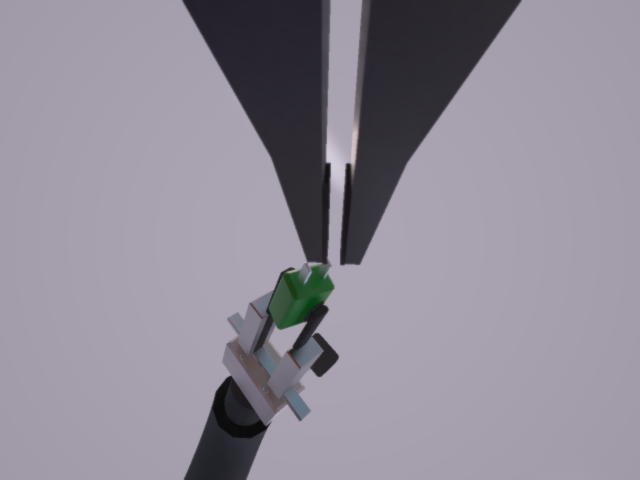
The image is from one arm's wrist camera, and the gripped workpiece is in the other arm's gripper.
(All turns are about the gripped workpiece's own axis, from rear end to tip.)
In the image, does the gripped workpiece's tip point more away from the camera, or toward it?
toward
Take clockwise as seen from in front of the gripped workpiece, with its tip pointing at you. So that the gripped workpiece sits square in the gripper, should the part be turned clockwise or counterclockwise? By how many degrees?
counterclockwise, 16°
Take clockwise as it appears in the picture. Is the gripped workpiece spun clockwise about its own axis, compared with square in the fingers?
yes
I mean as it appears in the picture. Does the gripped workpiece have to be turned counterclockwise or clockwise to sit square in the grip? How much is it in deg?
counterclockwise, 16°
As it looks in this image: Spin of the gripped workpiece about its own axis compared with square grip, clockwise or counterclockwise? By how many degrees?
clockwise, 16°
